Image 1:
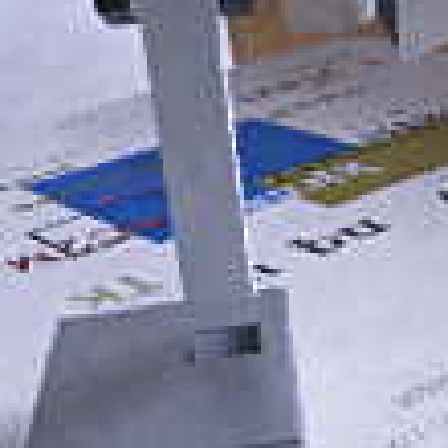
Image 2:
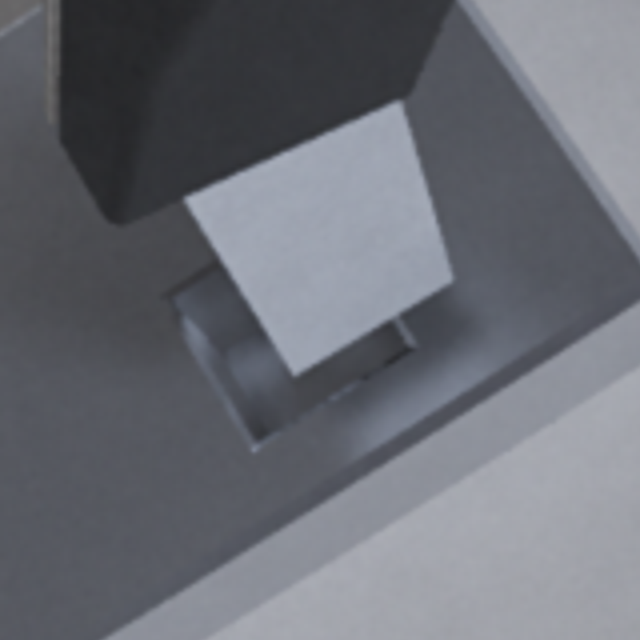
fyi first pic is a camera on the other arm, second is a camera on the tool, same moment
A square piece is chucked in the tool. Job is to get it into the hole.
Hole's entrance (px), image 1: [224, 342]
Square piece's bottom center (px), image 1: [220, 290]
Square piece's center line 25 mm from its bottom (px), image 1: [206, 196]
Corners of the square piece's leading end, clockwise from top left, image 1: [187, 282], [253, 275], [253, 297], [184, 305]
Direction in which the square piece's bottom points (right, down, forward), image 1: [0.05, 0.91, 0.40]
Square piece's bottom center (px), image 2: [328, 253]
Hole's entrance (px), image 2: [286, 320]
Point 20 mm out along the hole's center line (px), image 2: [238, 260]
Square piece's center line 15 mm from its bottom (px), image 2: [303, 201]
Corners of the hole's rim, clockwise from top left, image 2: [168, 297], [317, 202], [408, 344], [254, 442]
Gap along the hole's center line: 12 mm
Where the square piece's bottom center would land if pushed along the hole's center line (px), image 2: [351, 289]
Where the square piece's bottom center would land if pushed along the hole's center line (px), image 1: [227, 330]
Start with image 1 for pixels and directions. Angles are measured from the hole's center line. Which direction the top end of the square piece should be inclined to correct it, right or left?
It should be inclined to the left.
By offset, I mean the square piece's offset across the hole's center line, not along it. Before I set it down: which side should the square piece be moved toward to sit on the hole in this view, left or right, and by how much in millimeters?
Left, 1 millimeter
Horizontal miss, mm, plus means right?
1 mm
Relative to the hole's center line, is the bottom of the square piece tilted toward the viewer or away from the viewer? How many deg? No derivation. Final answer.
2.7° toward
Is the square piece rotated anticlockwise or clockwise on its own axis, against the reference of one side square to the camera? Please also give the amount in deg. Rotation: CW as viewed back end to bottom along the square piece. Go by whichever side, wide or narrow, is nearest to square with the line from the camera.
Unclear from this view: somewhere between 19.0° clockwise and 10.0° anticlockwise. A closer look or another angle would help.
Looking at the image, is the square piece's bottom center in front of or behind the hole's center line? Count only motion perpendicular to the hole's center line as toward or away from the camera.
Behind
